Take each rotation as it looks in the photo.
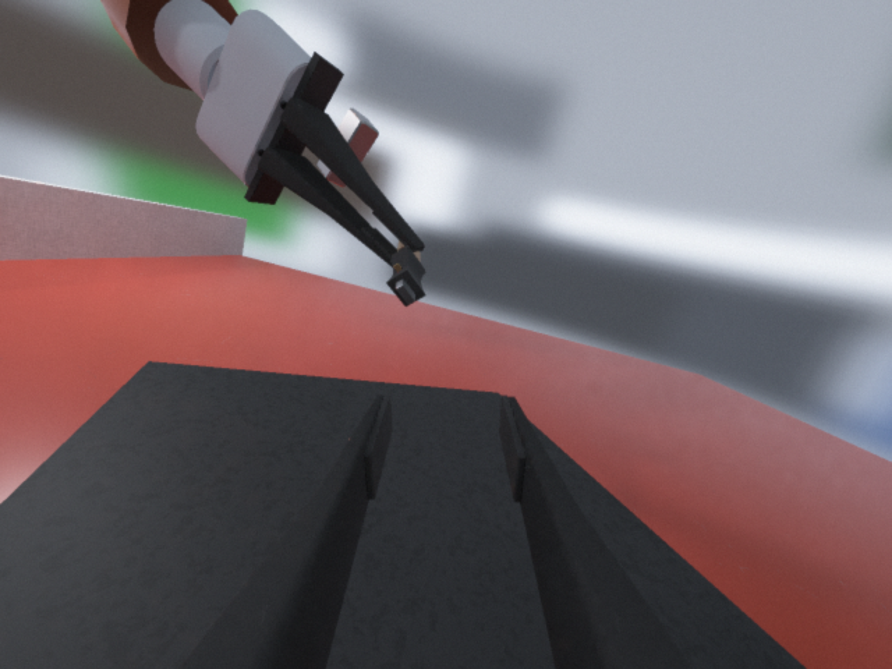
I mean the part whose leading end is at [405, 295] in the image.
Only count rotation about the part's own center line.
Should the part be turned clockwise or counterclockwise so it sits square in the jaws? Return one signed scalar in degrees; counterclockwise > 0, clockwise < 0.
19
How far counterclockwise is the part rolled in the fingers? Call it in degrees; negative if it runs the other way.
-19
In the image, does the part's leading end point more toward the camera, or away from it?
toward
